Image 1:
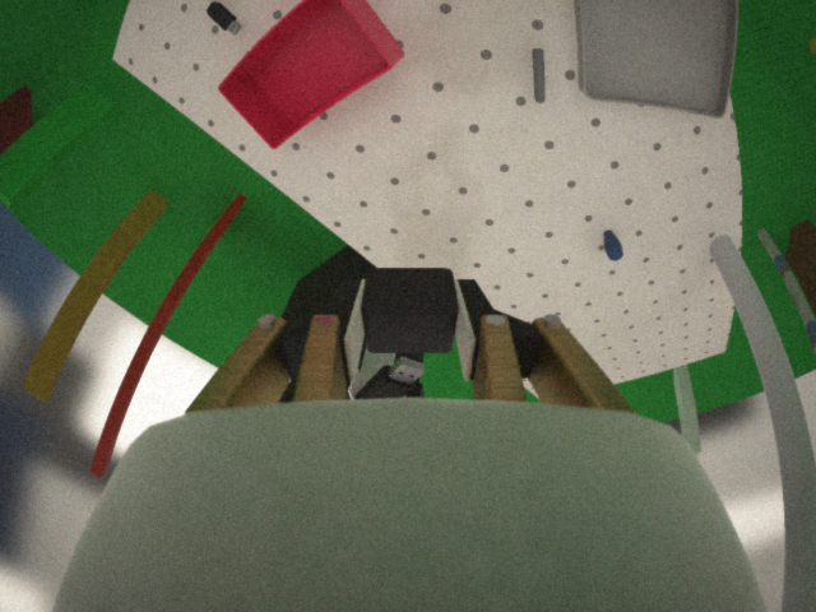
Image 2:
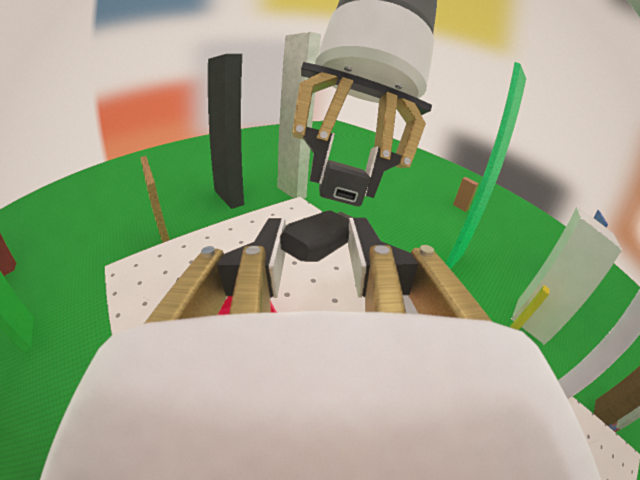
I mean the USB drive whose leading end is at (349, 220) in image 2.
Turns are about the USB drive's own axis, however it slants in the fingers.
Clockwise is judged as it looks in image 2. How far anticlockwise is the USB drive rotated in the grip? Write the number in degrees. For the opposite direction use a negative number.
-19
